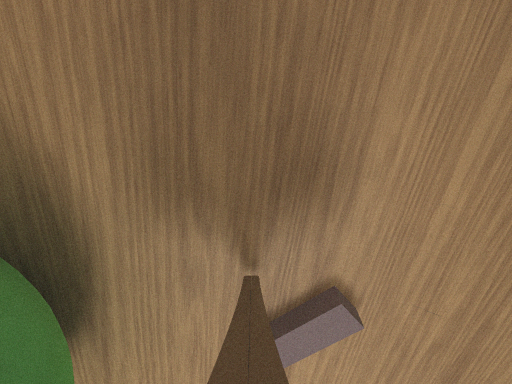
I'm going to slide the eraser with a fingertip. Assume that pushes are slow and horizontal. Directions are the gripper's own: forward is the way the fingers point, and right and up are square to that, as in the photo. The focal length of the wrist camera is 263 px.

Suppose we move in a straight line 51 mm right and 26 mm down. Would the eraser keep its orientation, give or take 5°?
No.

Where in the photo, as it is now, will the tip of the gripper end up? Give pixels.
[342, 313]

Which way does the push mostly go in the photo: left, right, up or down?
right

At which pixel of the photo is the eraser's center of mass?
[305, 329]

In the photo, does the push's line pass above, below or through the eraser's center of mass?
Above it
